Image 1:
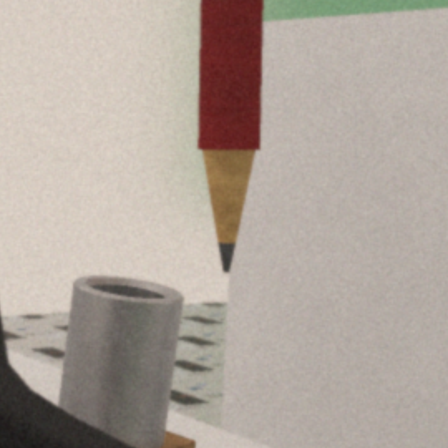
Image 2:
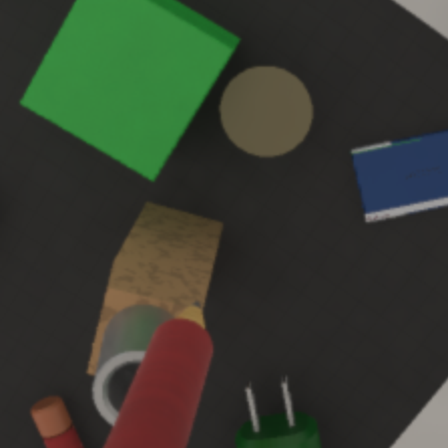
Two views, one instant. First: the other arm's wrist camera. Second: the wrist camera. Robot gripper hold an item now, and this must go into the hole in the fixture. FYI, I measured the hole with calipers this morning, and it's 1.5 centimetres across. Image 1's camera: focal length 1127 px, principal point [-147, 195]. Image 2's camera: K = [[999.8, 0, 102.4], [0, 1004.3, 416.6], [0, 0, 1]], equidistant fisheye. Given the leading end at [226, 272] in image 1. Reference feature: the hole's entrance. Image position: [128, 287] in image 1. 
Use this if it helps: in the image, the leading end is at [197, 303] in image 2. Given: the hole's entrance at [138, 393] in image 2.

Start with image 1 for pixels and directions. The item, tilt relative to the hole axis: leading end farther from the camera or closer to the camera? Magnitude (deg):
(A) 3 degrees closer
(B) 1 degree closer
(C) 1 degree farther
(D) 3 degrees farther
A
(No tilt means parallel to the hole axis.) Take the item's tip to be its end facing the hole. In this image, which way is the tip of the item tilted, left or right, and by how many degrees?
Right, 7 degrees
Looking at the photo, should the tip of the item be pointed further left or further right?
It should be pointed further left.
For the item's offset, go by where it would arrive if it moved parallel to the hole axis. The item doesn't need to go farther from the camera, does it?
No, it doesn't.
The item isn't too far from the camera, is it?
Yes, it is.
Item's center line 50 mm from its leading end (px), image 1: [231, 35]
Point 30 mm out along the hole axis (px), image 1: [148, 139]
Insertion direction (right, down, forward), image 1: [-0.09, 0.98, 0.15]
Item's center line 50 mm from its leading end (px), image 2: [163, 397]
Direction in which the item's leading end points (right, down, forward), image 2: [0.20, -0.44, 0.88]
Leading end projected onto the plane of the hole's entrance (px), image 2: [197, 300]
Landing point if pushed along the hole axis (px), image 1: [224, 283]
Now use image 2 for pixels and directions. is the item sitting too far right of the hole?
yes
